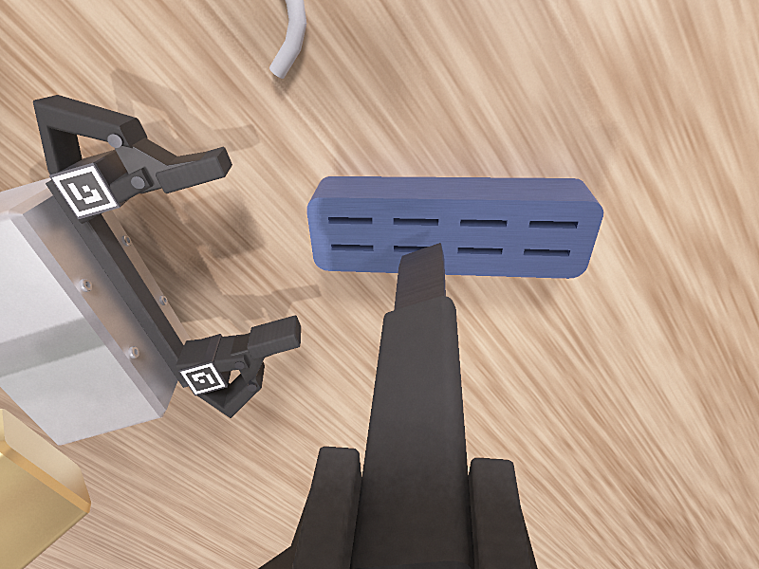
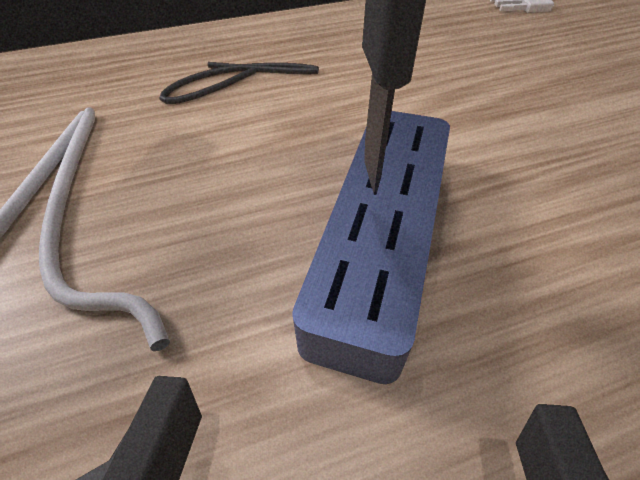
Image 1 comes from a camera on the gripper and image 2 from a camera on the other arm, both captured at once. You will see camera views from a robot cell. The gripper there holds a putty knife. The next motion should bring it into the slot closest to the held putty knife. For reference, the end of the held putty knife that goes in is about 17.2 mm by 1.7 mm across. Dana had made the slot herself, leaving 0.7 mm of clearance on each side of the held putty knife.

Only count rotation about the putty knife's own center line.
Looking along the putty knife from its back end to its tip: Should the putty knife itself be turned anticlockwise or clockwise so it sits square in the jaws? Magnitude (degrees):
24° clockwise
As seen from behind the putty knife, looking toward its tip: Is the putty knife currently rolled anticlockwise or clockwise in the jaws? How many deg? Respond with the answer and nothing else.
24° anticlockwise
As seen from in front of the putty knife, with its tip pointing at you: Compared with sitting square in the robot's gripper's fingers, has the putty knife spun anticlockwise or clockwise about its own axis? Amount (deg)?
24° clockwise
